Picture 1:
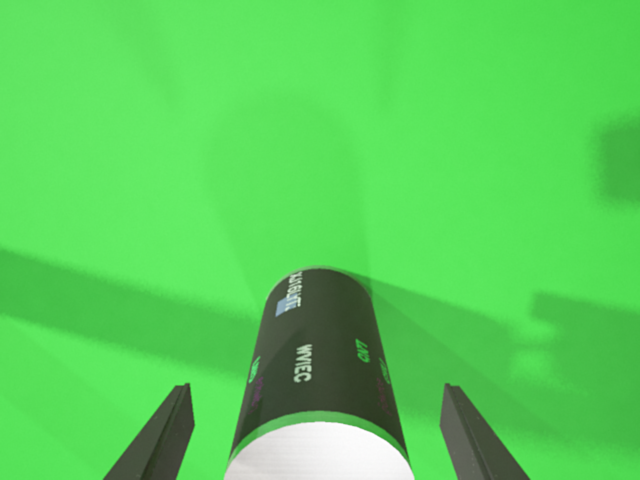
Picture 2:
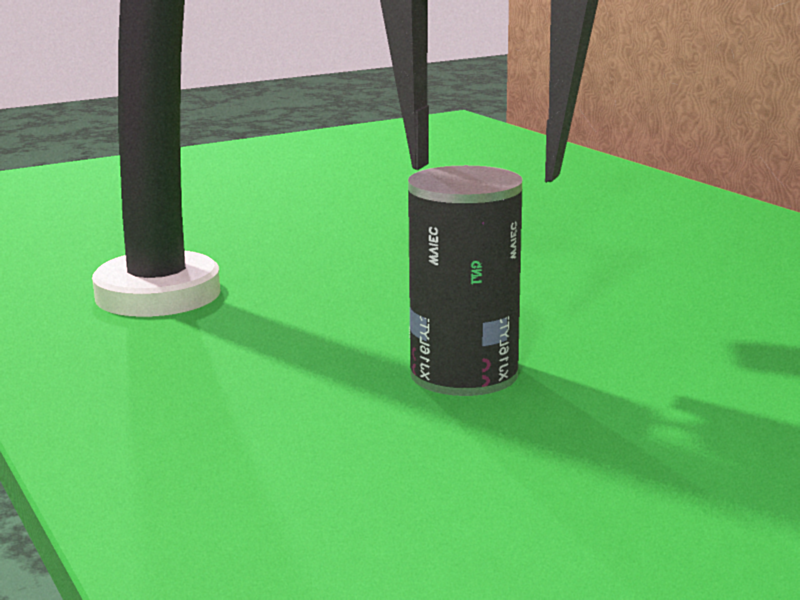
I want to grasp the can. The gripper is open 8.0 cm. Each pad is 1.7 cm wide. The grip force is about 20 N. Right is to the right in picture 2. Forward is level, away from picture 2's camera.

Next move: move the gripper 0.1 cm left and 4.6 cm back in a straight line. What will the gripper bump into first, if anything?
The can
